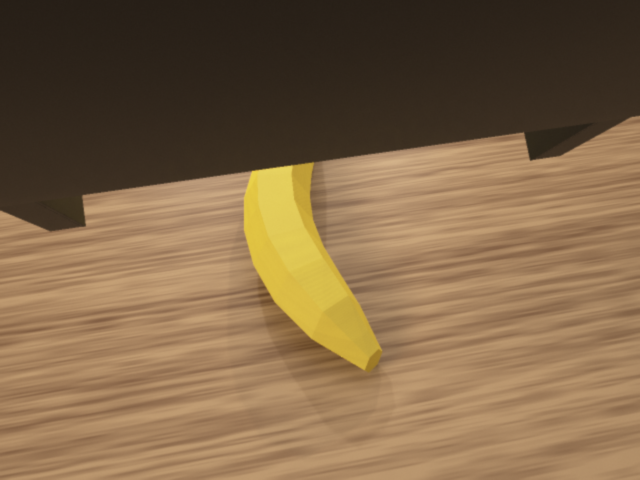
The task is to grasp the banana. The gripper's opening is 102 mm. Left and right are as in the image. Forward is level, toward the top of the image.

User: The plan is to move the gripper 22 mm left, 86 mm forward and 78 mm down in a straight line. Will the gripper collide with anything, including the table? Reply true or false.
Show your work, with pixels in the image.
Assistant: Path of the gripper's tip: (310, 150) to (269, 187)
Height above the table: 107 mm to 29 mm
Nothing is in the way.
Answer: false
